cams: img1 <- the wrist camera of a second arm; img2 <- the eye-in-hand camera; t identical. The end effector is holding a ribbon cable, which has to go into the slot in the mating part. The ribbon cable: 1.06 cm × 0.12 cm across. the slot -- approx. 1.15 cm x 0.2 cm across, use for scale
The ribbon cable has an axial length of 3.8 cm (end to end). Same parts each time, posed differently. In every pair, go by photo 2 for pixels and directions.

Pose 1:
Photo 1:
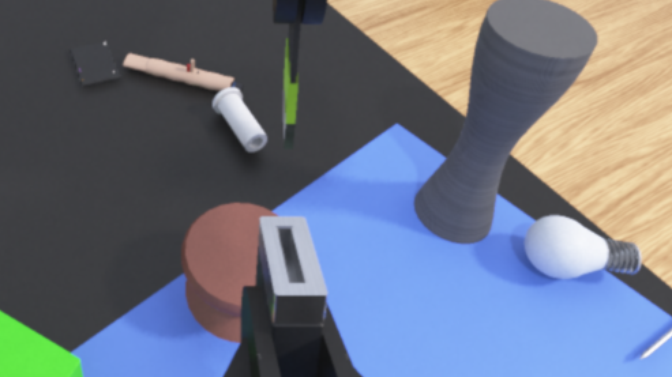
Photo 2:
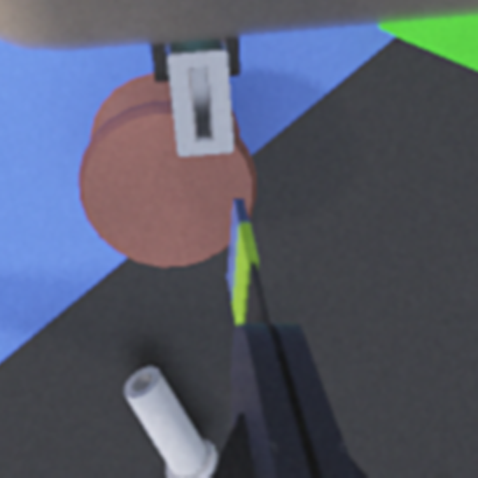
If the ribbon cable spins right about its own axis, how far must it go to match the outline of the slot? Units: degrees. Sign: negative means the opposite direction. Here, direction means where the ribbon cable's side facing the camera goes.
-7.6

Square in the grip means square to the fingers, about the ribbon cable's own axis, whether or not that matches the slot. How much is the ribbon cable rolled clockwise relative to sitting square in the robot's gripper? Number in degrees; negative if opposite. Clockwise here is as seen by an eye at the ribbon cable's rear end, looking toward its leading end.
0.9

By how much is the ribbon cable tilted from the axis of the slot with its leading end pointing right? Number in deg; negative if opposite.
-2.5

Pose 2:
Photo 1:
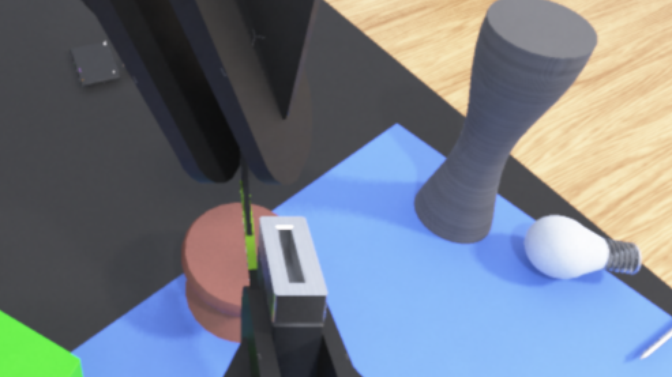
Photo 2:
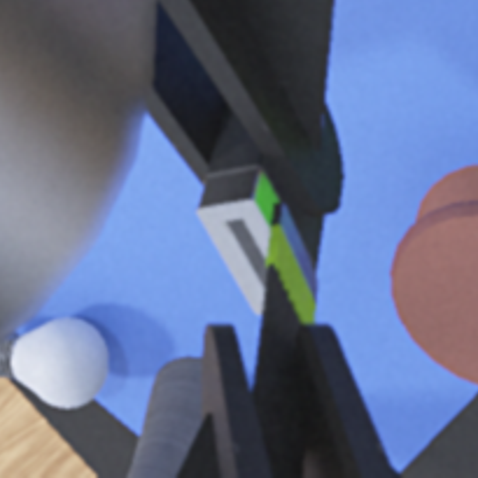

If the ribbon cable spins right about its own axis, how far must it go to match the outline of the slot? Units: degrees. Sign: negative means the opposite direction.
-1.8

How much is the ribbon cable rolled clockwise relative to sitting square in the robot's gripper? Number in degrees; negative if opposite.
-24.4

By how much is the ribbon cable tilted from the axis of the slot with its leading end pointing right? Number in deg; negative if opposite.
-2.7

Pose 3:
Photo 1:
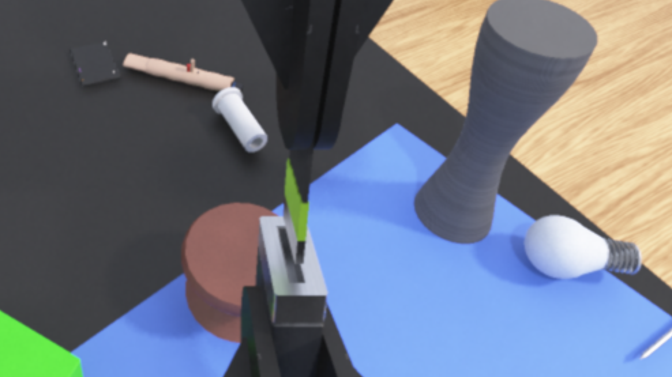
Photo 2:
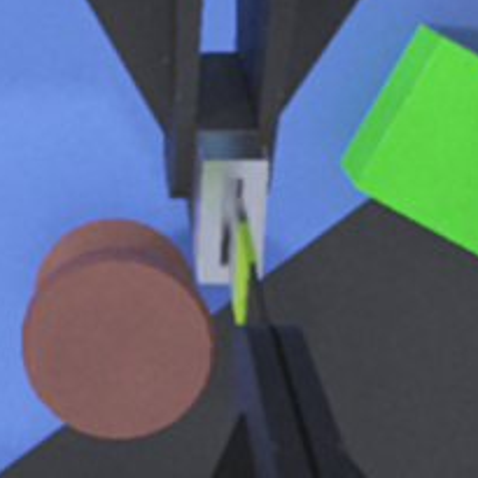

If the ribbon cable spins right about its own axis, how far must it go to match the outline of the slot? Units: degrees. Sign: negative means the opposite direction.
0.0

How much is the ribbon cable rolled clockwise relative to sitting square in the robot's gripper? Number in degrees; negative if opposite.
0.0

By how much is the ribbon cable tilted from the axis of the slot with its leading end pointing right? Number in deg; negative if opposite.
0.0

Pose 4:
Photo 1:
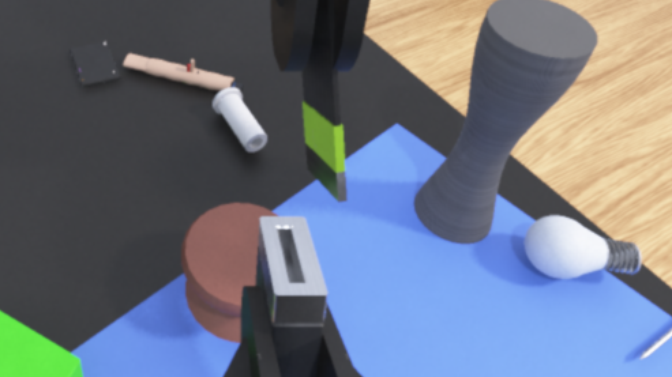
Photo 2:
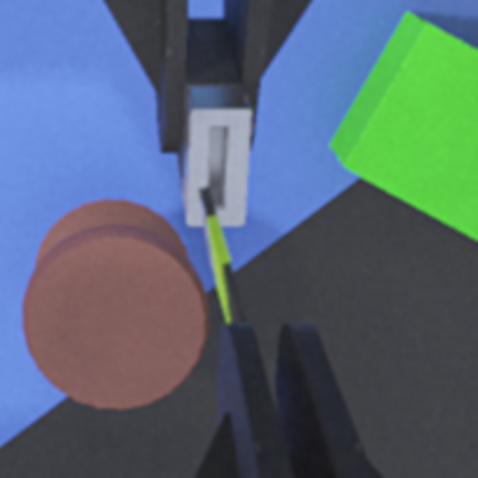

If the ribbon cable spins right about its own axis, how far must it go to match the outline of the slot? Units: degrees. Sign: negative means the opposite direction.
9.8

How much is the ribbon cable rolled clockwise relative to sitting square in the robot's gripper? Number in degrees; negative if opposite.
-9.2

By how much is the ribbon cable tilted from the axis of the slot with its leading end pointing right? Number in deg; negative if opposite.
-4.7

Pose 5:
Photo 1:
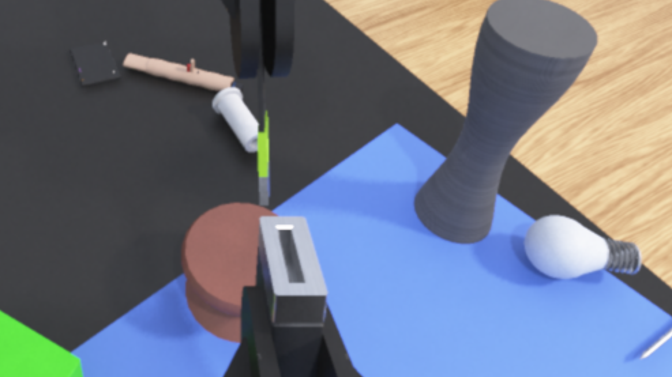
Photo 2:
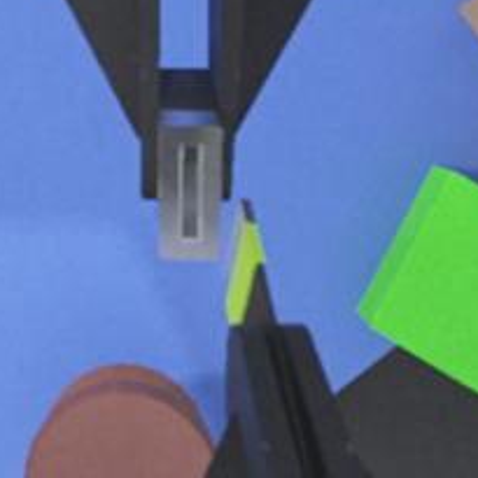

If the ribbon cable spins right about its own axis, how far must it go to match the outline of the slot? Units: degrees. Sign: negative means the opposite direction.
-8.6

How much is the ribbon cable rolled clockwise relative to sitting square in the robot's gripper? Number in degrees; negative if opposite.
8.6

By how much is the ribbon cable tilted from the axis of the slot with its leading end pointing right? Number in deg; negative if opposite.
-0.8
